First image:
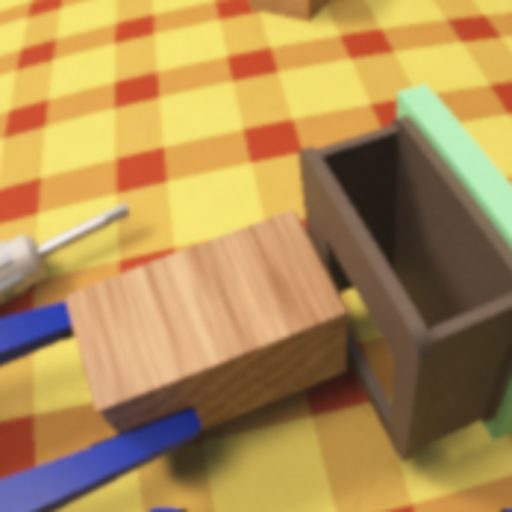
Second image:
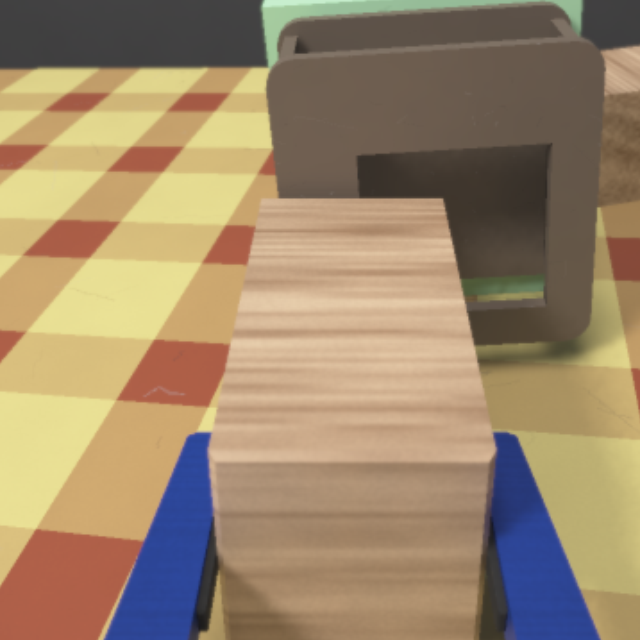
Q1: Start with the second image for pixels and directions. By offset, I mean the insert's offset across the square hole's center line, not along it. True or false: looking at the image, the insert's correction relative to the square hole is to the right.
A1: True
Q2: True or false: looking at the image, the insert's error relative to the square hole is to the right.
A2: False
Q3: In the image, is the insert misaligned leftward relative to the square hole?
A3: Yes
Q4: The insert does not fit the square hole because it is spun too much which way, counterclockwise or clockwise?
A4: clockwise
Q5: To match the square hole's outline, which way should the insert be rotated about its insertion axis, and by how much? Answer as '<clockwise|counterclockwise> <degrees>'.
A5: counterclockwise 4
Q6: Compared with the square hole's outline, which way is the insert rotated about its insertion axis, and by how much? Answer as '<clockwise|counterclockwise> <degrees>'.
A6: clockwise 4
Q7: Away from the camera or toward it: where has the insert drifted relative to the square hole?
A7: Away from it
